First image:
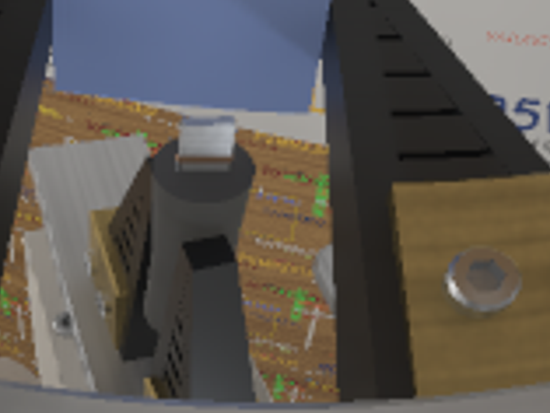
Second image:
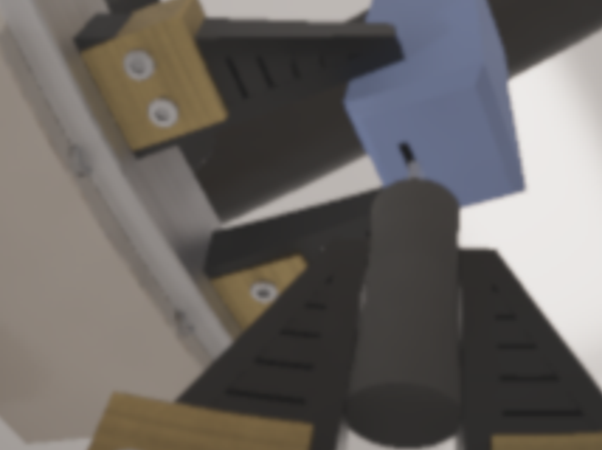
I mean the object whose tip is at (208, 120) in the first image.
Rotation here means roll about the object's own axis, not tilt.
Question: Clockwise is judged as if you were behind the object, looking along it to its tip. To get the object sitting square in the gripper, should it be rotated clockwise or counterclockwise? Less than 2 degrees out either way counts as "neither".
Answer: Clockwise

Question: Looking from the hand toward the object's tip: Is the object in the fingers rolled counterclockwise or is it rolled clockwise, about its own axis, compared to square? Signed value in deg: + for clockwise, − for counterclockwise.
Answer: -14
